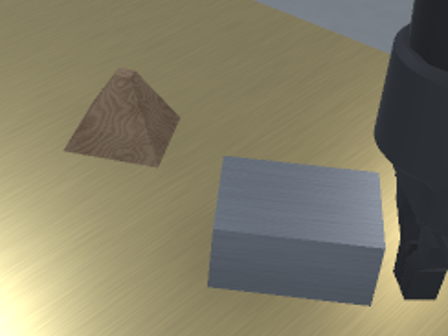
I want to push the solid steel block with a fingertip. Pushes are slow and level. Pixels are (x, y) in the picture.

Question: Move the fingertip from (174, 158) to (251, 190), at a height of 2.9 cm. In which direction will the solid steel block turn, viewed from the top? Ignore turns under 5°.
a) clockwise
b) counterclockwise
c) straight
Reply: c

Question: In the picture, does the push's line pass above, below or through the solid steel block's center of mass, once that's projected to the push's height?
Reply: Through it

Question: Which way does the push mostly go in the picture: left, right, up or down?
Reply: right
